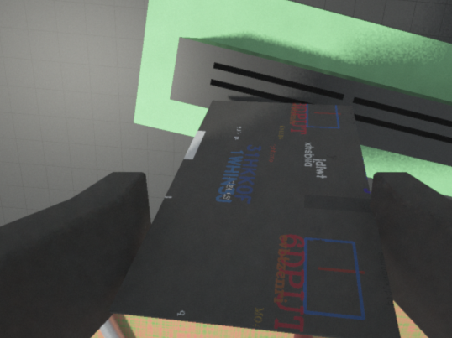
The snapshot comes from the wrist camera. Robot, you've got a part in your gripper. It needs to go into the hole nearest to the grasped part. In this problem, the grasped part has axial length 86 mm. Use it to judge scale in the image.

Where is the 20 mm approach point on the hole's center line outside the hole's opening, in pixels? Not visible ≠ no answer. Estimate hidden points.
(277, 106)
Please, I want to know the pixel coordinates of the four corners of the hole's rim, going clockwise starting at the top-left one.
(211, 78), (339, 110), (337, 116), (209, 84)
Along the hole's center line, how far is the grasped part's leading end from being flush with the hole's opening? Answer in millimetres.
Can't tell exactly when looking along the axis: roughly 7 to 23 mm. A look from the side would help.
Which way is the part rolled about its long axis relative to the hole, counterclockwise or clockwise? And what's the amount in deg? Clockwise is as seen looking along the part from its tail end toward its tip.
counterclockwise, 14°
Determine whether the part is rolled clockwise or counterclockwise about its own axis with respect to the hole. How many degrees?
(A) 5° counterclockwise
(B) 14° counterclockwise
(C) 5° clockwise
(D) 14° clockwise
B
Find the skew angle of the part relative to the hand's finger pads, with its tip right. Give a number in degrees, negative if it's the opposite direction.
7
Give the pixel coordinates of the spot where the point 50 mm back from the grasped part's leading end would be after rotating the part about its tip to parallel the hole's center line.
(291, 140)
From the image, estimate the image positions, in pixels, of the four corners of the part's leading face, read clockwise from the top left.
(216, 100), (348, 105), (348, 107), (216, 102)
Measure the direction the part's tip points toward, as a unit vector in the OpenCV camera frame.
[0.12, -0.60, 0.79]
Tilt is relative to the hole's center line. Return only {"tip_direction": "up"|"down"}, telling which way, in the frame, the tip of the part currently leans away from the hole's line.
{"tip_direction": "up"}
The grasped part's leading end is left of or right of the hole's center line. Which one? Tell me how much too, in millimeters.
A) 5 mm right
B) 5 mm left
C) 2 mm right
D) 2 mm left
C
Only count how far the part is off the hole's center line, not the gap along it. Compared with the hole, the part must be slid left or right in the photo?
Left
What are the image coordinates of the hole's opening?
(275, 97)
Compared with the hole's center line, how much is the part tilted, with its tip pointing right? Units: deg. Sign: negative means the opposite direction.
6
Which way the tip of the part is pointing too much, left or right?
It points too much to the right.
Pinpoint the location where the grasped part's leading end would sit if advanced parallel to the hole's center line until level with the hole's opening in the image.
(279, 98)
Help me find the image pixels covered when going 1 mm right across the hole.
2.4
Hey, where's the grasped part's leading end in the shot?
(280, 103)
